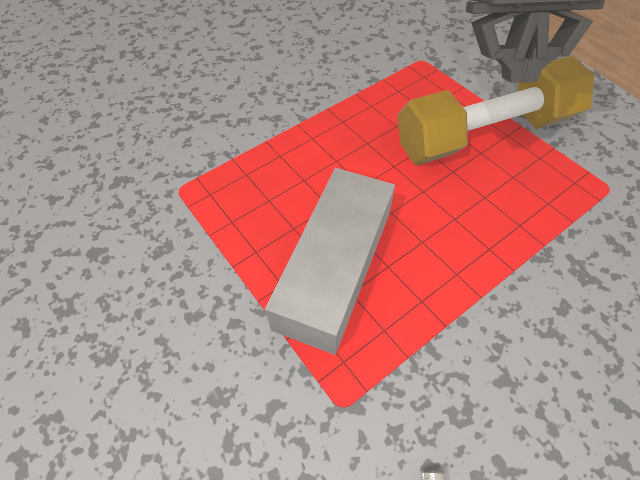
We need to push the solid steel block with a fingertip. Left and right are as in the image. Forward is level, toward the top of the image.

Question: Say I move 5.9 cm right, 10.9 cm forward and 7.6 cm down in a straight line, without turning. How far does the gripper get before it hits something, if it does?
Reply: All the way
